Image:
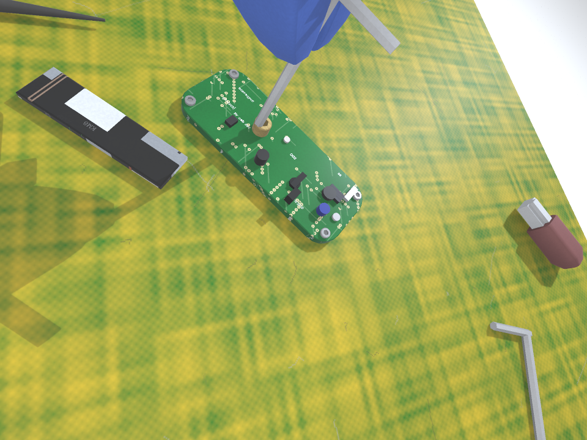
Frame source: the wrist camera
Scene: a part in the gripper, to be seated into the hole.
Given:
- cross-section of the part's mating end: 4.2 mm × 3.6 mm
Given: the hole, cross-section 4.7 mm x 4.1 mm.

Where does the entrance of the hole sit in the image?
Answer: [263, 122]
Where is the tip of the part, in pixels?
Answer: [258, 123]
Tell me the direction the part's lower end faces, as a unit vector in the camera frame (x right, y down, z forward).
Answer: [-0.43, 0.33, 0.84]
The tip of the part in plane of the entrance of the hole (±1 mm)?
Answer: Yes
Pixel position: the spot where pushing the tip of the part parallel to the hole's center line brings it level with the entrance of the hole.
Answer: [258, 123]
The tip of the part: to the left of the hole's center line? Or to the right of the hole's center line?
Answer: Left
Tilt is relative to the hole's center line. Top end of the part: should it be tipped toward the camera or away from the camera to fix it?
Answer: toward
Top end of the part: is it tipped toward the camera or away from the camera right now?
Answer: away
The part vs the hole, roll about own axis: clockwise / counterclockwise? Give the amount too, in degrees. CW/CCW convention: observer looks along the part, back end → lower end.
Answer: Can't tell exactly from this view: somewhere between 22° clockwise and 10° counterclockwise. A closer look or another angle would help.
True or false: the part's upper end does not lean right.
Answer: false
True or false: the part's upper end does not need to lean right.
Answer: true
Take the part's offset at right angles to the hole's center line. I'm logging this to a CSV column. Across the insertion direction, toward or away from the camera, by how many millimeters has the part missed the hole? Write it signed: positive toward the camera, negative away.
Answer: 2
